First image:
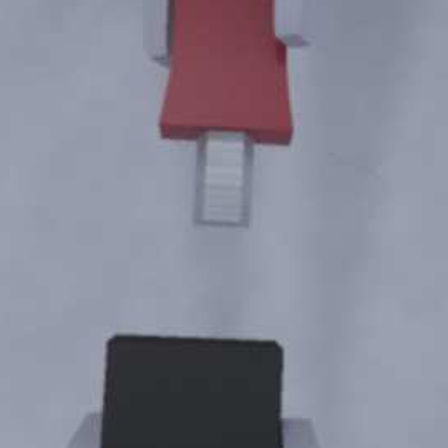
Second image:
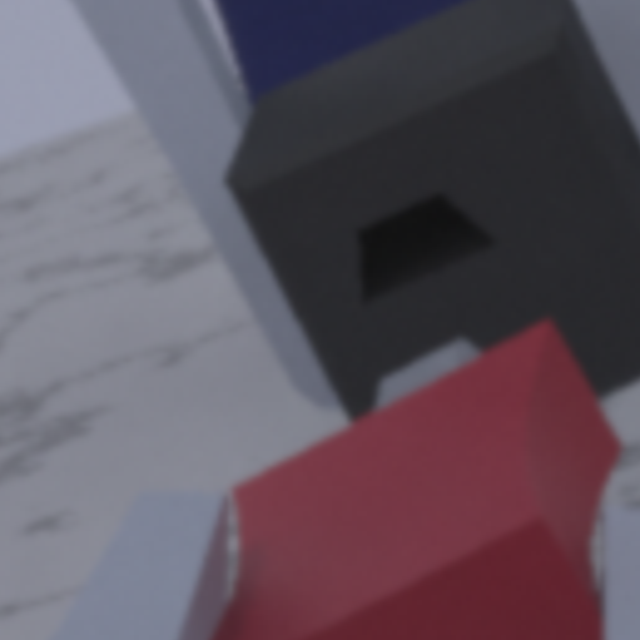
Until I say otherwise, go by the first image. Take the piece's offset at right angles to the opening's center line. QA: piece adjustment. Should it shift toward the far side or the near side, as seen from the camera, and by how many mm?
Near side, 4 mm
